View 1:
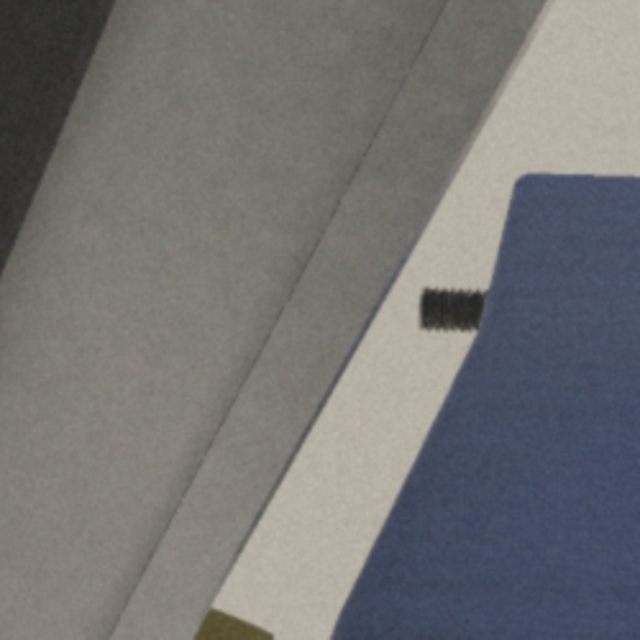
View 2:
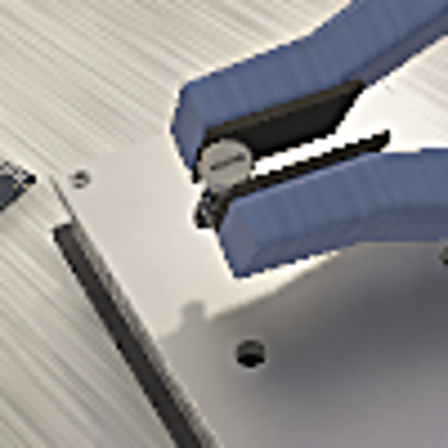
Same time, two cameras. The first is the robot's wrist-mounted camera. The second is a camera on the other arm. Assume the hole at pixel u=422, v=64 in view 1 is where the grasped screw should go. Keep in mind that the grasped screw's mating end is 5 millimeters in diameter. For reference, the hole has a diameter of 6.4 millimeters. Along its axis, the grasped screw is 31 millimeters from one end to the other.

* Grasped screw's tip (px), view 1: (421, 308)
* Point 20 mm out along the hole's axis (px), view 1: (591, 145)
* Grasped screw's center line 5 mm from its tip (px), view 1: (466, 310)
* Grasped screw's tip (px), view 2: (204, 218)
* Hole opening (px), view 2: (250, 353)
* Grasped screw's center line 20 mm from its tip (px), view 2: (219, 184)
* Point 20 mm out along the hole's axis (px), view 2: (249, 289)
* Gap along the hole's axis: 12.4 mm
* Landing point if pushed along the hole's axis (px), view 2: (206, 258)
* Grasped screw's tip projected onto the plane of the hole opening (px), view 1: (319, 262)

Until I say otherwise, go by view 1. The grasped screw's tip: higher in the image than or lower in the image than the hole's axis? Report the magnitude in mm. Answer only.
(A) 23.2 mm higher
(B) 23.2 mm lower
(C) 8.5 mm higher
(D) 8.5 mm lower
B

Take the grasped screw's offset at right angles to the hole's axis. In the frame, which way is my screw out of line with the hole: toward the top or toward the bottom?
bottom

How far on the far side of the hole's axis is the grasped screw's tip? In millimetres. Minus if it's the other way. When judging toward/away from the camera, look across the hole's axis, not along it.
+12.8

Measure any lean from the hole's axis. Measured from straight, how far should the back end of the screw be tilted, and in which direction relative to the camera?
15°, away from the camera

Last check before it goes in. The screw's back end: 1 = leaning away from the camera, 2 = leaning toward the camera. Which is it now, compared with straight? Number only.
2

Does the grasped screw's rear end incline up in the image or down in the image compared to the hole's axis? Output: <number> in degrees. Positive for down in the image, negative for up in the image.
-22

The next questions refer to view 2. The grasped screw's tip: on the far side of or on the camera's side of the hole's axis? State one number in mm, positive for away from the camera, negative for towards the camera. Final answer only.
+25.2

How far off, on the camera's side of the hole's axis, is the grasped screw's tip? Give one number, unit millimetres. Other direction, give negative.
-25.2

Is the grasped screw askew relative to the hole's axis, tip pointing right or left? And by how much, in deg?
10° left
